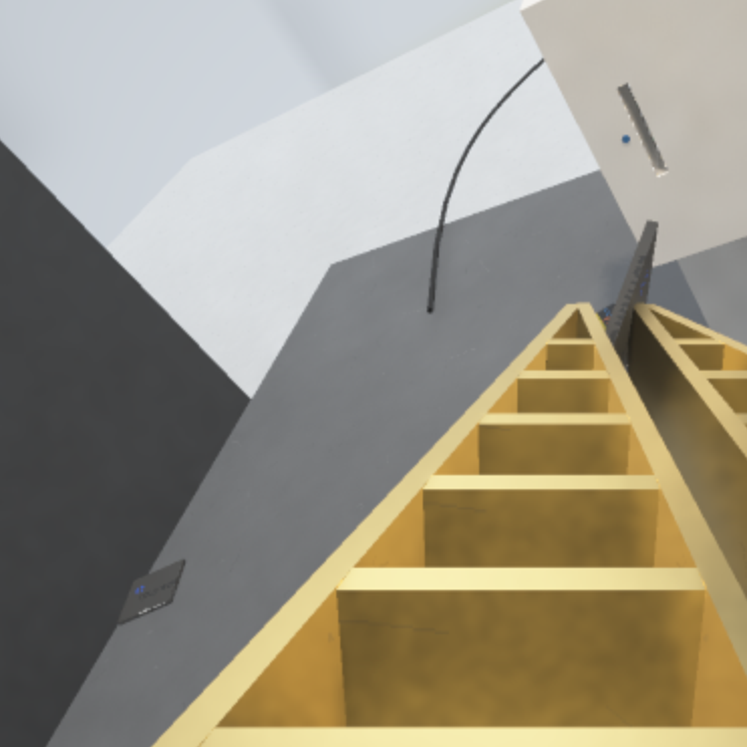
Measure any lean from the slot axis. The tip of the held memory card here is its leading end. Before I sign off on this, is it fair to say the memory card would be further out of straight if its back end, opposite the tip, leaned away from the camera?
Yes

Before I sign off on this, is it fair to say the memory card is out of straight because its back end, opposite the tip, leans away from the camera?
Yes

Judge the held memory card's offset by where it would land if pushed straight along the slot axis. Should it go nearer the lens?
Yes

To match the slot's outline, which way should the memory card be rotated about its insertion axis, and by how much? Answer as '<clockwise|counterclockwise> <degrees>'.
counterclockwise 29

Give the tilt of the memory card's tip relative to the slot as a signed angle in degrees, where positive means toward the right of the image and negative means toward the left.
+14°

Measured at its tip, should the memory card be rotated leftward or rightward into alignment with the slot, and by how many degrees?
Leftward, 14°
